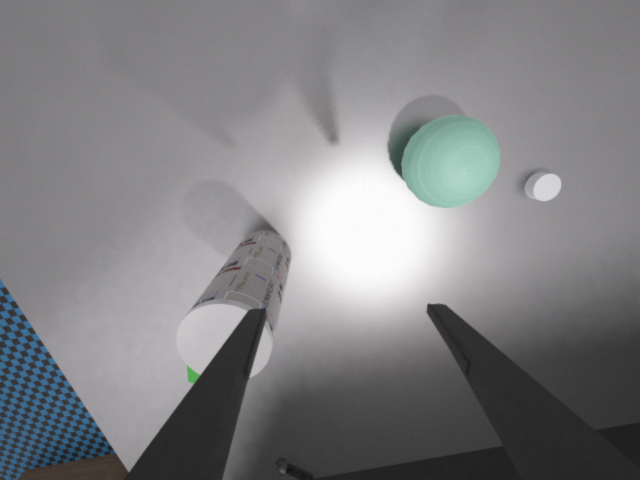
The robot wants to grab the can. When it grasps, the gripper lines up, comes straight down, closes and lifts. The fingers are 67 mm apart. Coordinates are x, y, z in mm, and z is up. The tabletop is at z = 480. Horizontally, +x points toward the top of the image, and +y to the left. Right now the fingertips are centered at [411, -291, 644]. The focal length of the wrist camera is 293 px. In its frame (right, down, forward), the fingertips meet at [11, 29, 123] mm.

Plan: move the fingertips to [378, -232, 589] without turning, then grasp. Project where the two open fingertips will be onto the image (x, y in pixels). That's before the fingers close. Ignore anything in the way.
[191, 309] and [296, 306]

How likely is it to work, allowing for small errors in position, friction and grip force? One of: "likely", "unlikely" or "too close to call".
too close to call
